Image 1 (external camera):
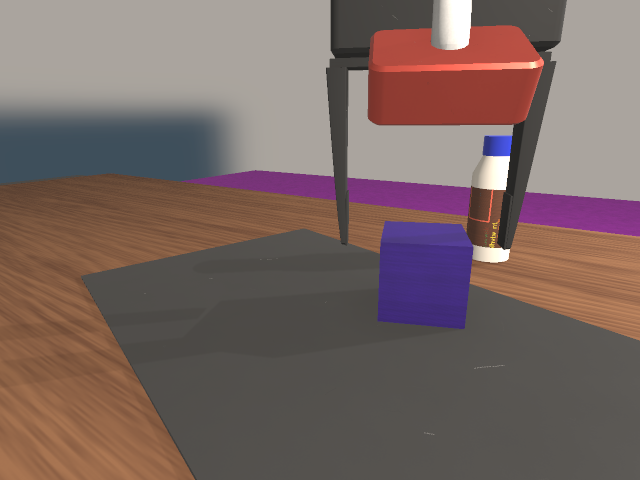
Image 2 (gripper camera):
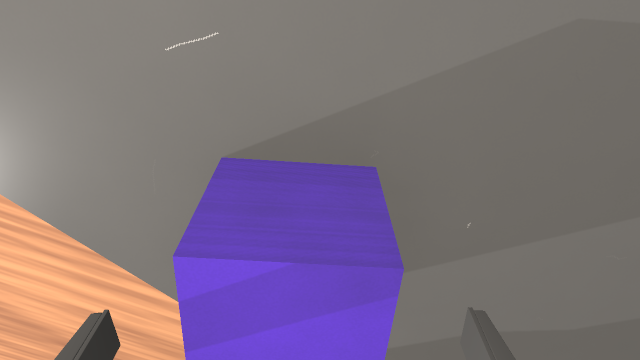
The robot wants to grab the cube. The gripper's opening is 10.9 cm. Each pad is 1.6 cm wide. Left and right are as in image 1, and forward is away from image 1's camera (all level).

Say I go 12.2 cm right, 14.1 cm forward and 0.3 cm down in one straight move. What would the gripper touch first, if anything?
Nothing
